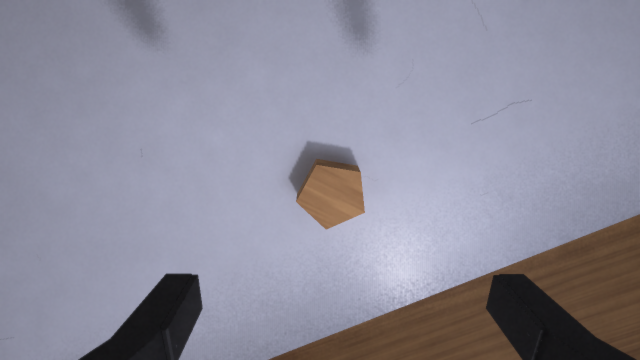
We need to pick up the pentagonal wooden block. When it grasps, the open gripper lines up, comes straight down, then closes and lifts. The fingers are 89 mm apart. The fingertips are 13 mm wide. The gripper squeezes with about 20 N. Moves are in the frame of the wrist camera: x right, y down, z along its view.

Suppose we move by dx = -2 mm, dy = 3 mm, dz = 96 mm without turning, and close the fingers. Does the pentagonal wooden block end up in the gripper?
No
